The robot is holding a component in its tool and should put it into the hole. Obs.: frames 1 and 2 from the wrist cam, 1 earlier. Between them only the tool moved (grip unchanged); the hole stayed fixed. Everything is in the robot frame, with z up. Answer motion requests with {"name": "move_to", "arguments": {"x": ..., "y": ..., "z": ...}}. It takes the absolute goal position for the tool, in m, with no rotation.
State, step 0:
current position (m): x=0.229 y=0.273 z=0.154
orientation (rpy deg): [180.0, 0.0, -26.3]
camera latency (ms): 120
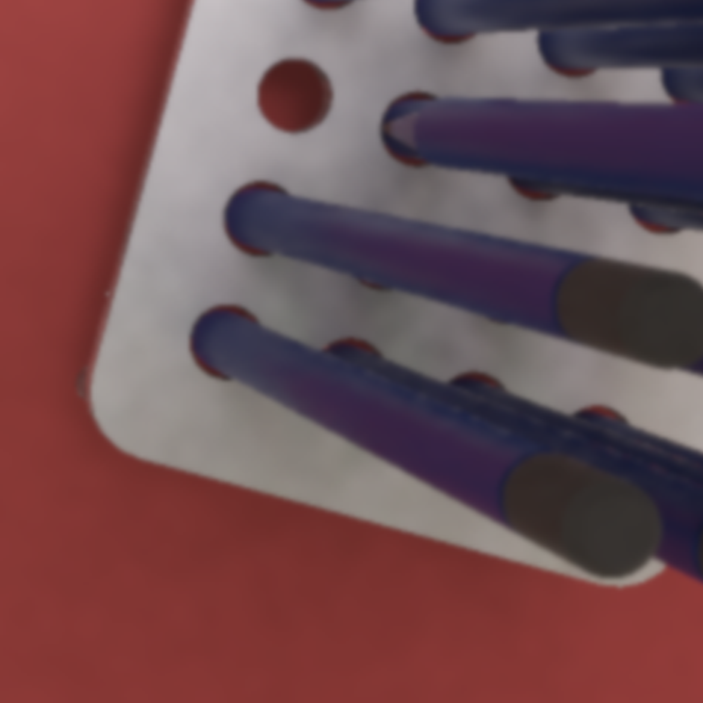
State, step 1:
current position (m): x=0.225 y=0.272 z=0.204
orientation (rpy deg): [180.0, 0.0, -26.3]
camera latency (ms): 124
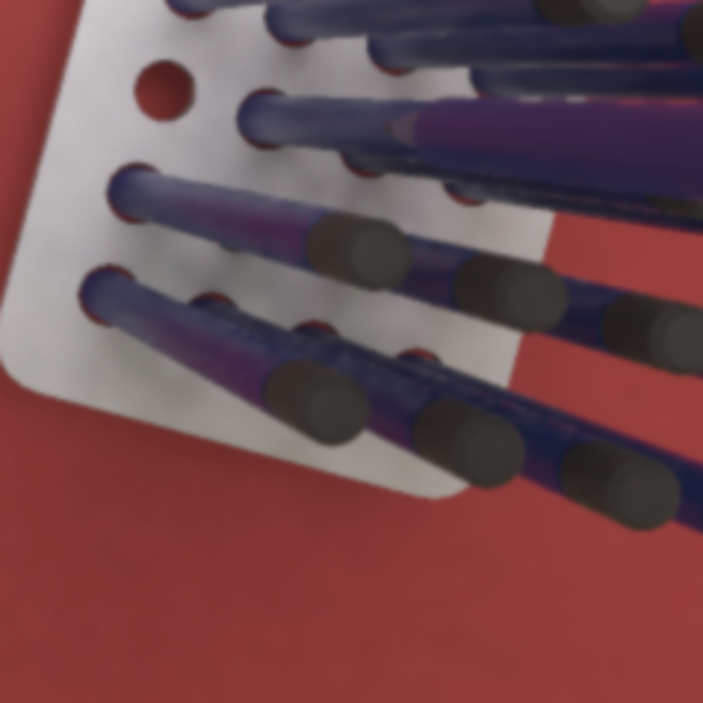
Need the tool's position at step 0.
x=0.229 y=0.273 z=0.154
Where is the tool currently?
x=0.225 y=0.272 z=0.204
